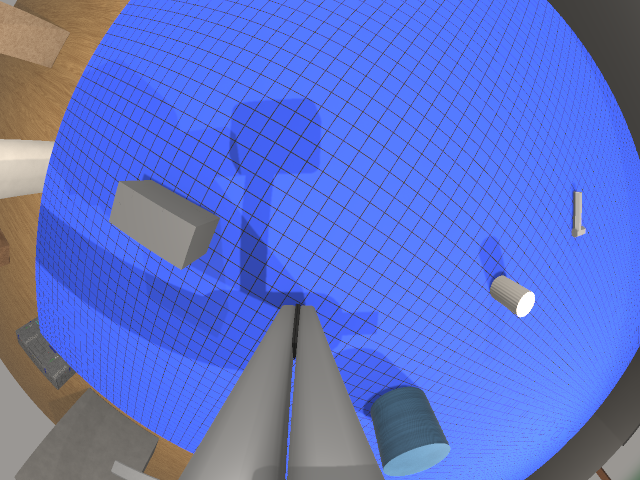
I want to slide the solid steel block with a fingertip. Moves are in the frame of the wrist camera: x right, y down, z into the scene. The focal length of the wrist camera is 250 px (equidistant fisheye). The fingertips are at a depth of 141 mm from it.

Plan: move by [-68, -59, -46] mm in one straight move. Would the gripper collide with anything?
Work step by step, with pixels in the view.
Path of the gripper's tip: [298, 312] to [144, 202]
Height above the table: 6 mm to 37 mm
After 60 mm, a finger hits the solid steel block at [187, 250].
Answer: Yes.
